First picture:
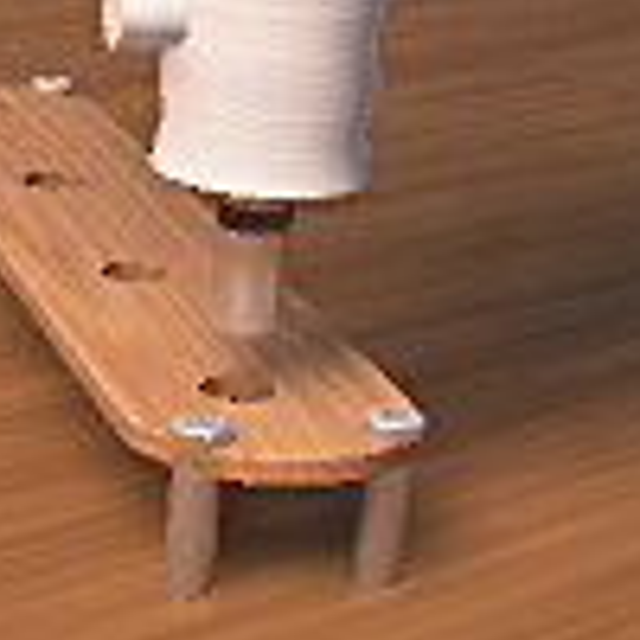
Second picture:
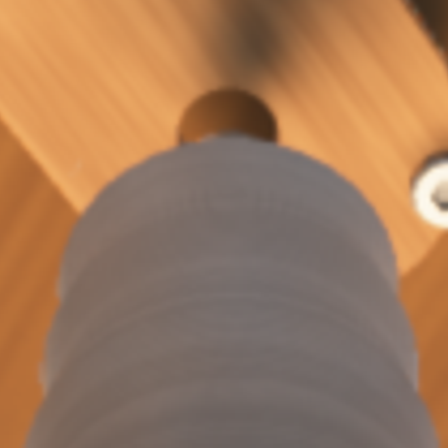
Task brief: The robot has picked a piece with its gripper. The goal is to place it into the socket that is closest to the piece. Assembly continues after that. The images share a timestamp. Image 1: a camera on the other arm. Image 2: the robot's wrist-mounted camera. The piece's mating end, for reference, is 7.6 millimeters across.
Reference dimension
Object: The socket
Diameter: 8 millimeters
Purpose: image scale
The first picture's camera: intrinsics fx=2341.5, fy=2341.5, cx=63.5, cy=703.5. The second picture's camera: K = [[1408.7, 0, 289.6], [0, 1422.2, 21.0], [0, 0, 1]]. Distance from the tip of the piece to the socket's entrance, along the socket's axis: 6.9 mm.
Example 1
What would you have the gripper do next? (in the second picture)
It's lined up and straight, so push it straight in.
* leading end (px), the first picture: (243,324)
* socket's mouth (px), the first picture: (237,388)
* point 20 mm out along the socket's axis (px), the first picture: (256,196)
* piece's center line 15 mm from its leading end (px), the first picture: (258,178)
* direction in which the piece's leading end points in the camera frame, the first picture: [-0.06, 0.88, 0.46]
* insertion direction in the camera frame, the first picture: [-0.06, 0.88, 0.46]
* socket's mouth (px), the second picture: (228,135)
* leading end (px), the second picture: (228,176)
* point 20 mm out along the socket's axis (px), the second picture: (228,270)
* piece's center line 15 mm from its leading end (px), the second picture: (229,285)
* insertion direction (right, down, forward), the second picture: [-0.04, -0.36, 0.93]
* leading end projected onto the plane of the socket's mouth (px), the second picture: (228,135)
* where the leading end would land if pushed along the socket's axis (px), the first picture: (237,388)
